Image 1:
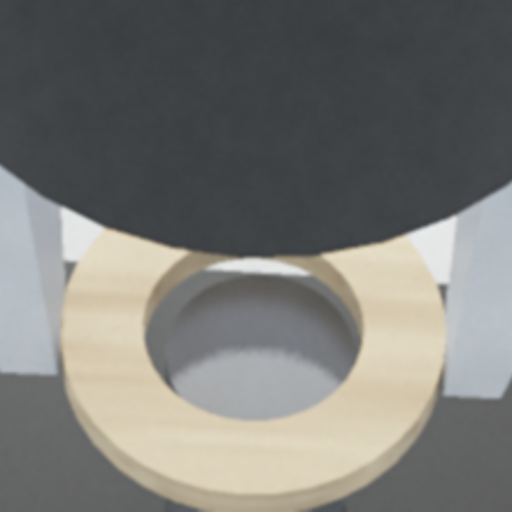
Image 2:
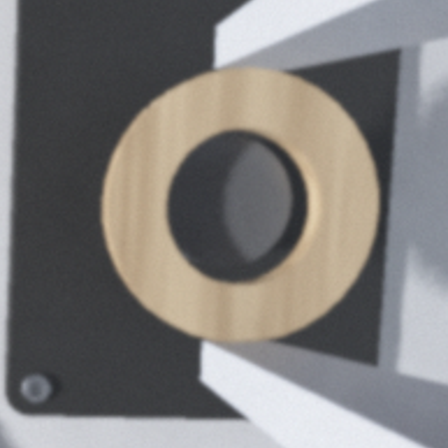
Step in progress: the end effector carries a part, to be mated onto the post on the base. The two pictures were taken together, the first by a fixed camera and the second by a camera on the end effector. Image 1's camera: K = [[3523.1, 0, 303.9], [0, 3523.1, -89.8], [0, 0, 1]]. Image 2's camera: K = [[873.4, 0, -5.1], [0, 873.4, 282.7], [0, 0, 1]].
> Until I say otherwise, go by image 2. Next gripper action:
It's lined up and straight, so slide it straight on.
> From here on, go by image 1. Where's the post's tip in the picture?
(260, 353)
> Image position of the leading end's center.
(252, 350)
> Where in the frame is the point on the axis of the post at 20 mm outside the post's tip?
(265, 236)
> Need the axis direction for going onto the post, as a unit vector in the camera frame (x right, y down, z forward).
[-0.03, 0.65, 0.76]
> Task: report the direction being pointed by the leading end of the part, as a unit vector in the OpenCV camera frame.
[-0.03, 0.65, 0.76]
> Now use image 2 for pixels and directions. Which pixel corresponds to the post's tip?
(226, 201)
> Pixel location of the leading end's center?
(234, 207)
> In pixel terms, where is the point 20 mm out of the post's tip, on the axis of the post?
(278, 201)
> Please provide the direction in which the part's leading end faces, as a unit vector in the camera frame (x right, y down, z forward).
[-0.05, -0.10, 0.99]
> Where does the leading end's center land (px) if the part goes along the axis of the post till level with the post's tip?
(231, 207)
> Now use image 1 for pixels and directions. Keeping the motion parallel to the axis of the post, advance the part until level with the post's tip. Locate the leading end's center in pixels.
(252, 358)
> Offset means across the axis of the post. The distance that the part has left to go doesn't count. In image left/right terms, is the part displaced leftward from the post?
Yes
